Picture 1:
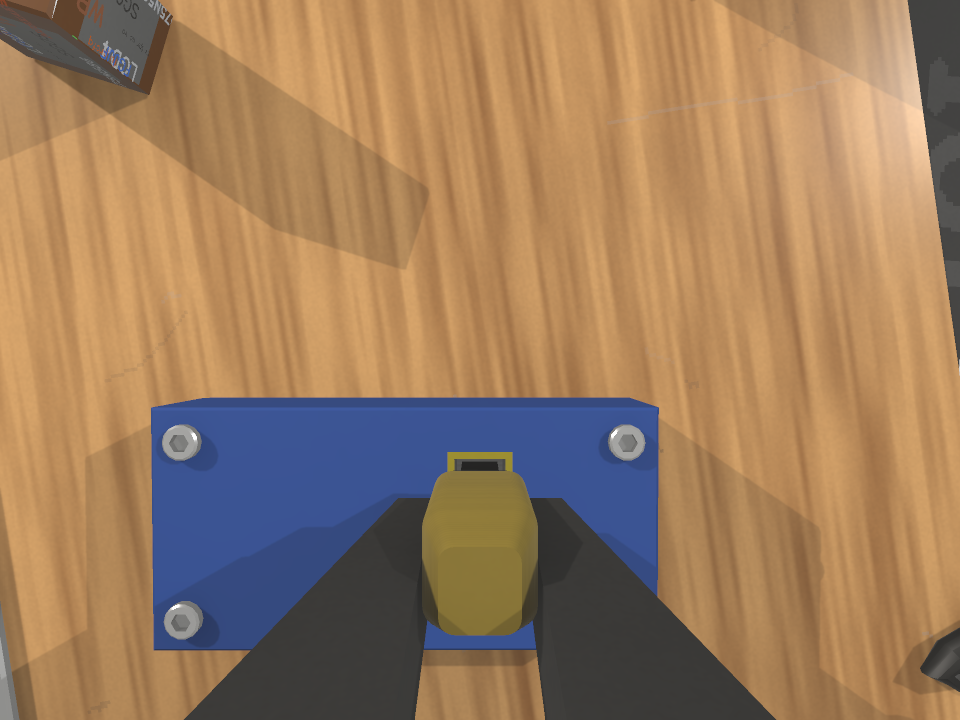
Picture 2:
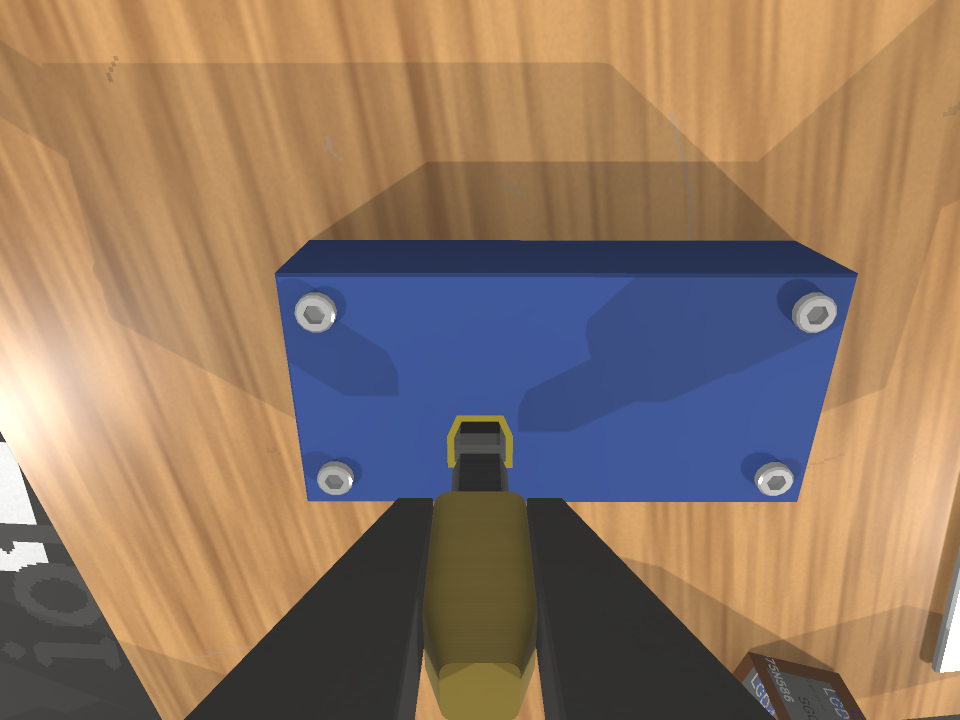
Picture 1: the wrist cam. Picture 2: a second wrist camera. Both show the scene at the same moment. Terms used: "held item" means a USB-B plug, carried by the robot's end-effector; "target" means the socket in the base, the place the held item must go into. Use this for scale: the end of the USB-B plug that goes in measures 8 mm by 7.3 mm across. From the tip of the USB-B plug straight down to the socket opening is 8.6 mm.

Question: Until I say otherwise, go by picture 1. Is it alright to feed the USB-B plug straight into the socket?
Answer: Yes. It's lined up and straight, so slide it straight in.
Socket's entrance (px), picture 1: [479, 482]
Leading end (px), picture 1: [479, 494]
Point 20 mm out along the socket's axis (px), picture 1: [480, 516]
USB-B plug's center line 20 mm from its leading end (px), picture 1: [479, 537]
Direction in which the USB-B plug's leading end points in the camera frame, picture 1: [0.00, -0.03, 1.00]
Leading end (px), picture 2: [479, 473]
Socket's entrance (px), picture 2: [480, 441]
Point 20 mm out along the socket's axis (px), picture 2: [479, 525]
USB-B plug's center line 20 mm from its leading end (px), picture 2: [479, 573]
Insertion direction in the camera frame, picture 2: [0.00, -0.42, 0.91]
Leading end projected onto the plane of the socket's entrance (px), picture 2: [480, 441]
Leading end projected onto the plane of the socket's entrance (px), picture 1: [479, 482]
